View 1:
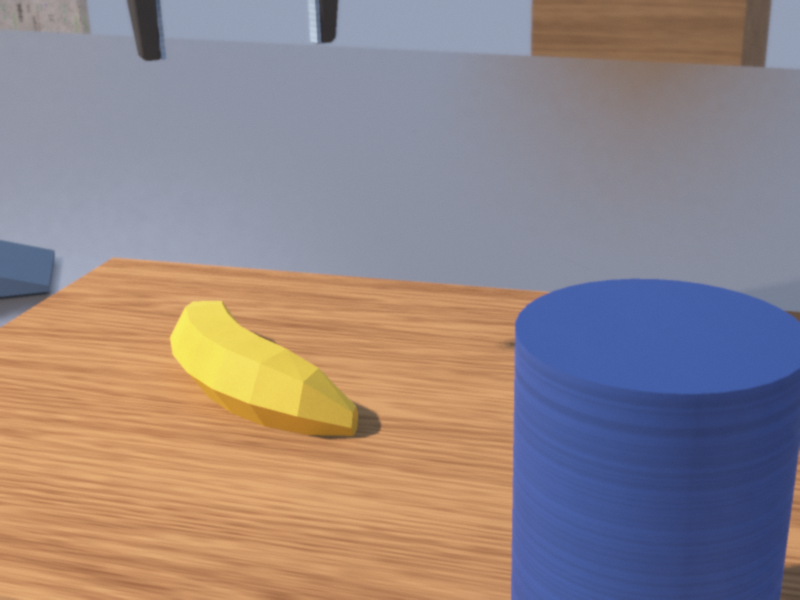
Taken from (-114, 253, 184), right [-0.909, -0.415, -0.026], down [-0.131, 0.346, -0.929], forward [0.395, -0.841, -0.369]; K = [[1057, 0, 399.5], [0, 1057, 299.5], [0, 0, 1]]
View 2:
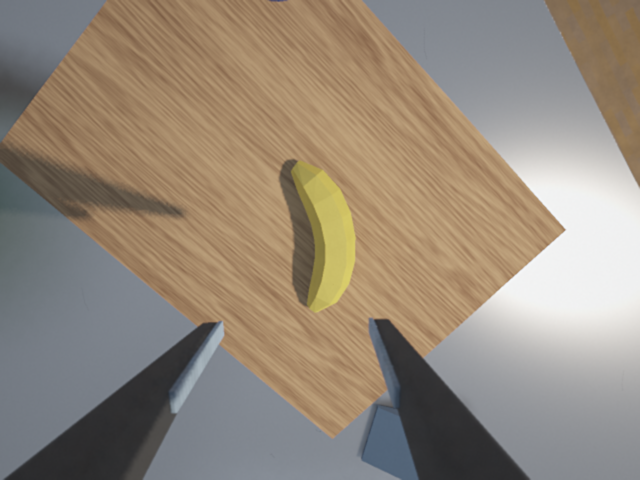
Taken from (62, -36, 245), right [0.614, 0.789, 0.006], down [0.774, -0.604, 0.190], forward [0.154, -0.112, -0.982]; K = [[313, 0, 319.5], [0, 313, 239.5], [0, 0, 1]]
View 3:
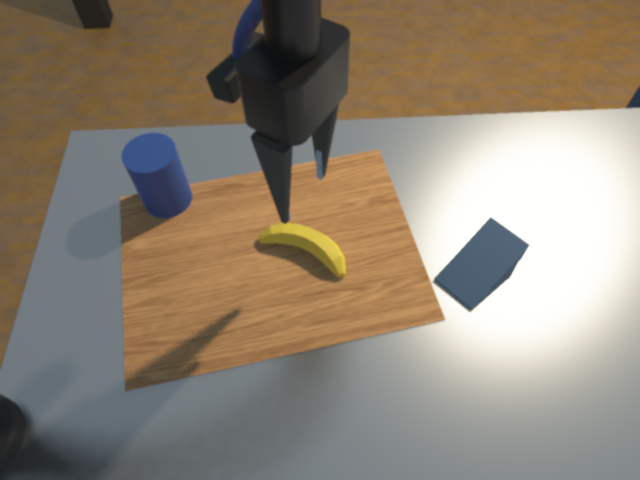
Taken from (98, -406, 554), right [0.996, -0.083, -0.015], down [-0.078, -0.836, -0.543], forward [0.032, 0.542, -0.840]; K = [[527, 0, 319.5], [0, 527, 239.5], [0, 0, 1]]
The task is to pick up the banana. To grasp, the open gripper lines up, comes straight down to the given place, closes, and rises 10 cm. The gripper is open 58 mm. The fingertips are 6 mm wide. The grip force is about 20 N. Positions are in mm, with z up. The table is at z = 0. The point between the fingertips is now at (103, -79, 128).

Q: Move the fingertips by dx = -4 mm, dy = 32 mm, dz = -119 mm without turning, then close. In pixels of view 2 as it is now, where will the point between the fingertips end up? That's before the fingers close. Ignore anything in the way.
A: (336, 225)

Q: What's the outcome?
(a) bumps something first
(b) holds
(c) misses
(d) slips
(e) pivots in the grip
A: b
